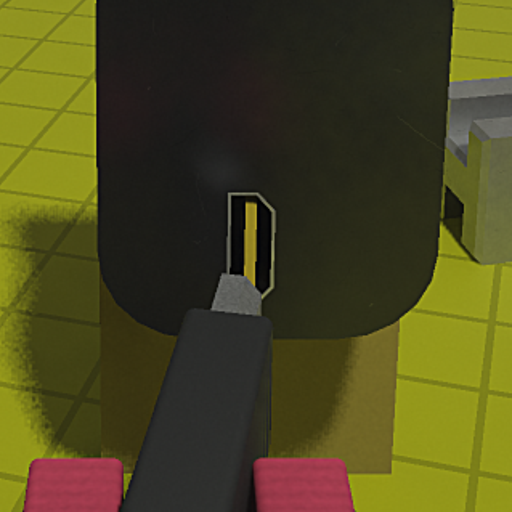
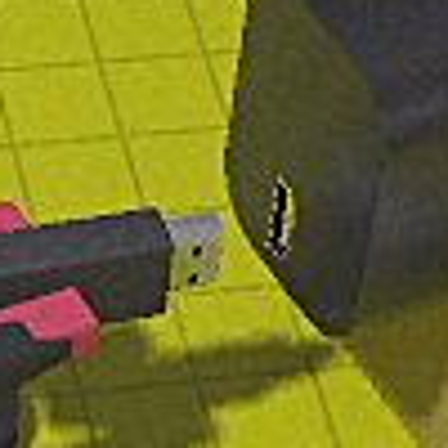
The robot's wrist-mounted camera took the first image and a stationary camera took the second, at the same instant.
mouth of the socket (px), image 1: [250, 249]
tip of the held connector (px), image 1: [241, 328]
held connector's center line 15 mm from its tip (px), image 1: [219, 411]
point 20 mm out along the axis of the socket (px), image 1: [262, 345]
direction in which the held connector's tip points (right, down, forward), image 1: [0.20, -0.28, 0.94]
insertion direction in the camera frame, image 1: [0.00, -0.27, 0.96]
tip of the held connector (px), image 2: [216, 251]
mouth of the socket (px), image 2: [282, 221]
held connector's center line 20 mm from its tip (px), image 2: [95, 271]
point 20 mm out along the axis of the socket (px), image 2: [172, 257]
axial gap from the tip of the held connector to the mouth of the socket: 11 mm
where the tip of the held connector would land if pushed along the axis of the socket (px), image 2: [274, 232]
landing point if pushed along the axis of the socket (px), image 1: [236, 278]

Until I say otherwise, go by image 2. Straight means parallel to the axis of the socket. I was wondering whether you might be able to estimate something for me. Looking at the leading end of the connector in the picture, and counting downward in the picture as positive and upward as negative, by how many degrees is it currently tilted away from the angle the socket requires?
+8°

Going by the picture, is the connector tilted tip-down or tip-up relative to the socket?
tip-down

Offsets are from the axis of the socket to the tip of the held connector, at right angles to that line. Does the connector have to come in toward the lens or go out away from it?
in

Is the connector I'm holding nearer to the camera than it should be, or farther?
It's farther than it should be.

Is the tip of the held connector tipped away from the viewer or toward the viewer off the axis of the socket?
toward

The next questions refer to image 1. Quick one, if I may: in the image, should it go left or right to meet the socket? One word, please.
right
